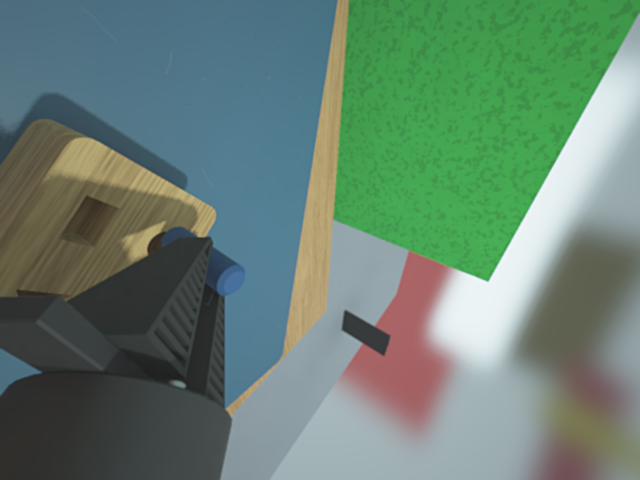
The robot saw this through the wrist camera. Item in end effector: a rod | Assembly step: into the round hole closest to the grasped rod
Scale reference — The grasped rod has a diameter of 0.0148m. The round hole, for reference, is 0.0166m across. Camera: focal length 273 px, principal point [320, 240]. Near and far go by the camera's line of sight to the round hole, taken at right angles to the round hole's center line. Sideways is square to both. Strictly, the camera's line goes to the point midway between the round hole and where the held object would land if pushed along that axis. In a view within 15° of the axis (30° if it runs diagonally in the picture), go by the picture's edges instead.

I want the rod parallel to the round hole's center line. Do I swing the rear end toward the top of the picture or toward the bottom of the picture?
Up
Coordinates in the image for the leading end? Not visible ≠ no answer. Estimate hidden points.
[174, 238]
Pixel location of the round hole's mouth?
[164, 246]
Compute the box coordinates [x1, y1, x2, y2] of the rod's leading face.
[163, 228, 184, 247]
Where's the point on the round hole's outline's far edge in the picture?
[175, 253]
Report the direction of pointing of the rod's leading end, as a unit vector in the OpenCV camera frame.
[-0.79, -0.39, 0.48]
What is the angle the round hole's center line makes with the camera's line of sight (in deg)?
38 degrees
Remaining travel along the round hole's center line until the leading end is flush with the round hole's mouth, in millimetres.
1.9 mm
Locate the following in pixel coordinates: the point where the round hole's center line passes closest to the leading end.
[166, 247]
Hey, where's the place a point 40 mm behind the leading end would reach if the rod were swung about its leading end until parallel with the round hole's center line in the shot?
[224, 271]
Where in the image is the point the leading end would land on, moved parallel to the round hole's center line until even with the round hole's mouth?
[172, 237]
